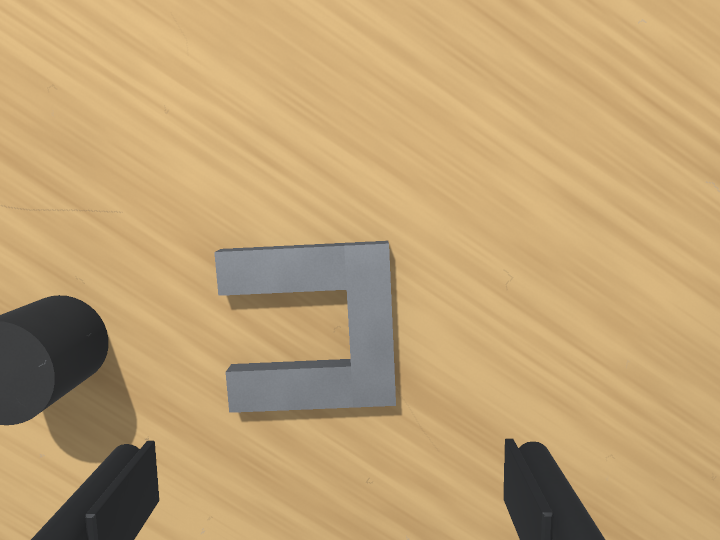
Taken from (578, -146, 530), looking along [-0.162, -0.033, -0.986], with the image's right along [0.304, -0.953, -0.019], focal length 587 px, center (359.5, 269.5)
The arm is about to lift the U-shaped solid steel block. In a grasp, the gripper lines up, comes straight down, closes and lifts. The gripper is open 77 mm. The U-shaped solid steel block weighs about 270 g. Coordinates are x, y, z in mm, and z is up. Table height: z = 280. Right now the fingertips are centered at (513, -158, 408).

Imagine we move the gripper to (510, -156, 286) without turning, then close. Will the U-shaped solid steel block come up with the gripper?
Yes

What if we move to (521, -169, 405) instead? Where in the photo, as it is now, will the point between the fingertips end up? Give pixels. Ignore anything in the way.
(391, 443)

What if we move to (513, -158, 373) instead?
(338, 406)
